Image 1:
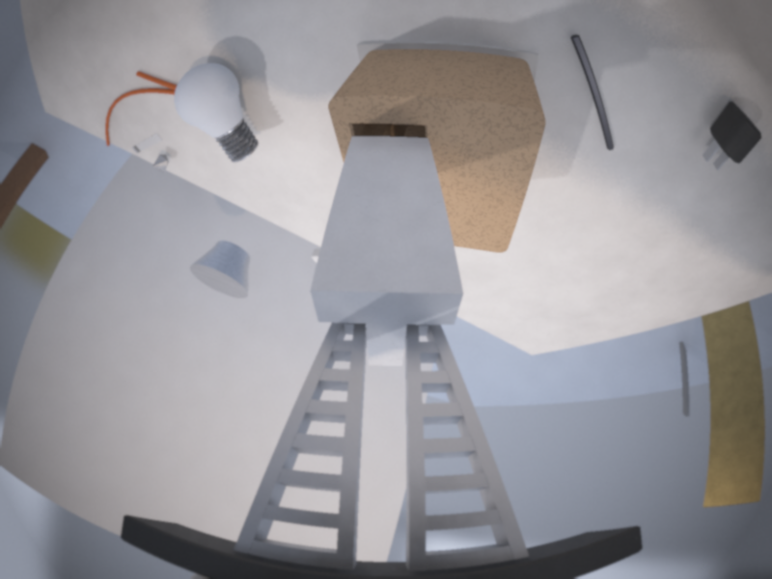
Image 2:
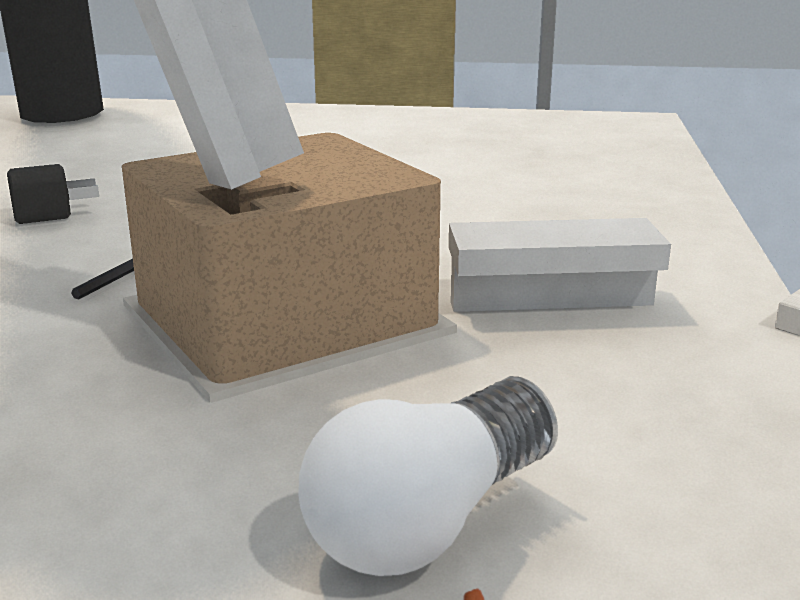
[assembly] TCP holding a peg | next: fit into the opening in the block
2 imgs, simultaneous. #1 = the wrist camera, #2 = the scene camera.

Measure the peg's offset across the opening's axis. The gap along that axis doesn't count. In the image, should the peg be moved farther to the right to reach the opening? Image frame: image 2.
No
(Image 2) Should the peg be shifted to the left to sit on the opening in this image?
Yes
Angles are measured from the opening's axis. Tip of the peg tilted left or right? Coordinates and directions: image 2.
Right
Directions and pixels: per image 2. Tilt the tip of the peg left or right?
Left
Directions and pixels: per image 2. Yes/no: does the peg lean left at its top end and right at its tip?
yes
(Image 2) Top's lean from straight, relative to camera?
7.2° away from the camera.
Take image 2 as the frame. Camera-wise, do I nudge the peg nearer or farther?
nearer
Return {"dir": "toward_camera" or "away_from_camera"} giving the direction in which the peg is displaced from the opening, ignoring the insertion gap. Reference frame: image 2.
{"dir": "away_from_camera"}
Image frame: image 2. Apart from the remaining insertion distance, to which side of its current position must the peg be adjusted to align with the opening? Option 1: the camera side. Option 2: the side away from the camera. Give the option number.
1
